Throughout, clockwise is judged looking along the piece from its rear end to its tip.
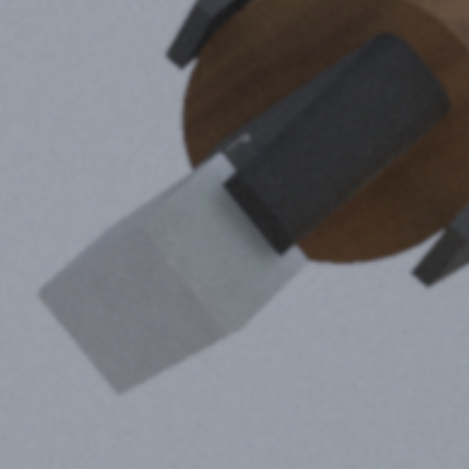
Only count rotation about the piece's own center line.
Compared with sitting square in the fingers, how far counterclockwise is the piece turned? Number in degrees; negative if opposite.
15

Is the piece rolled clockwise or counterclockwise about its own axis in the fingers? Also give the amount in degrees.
Counterclockwise, 15 degrees
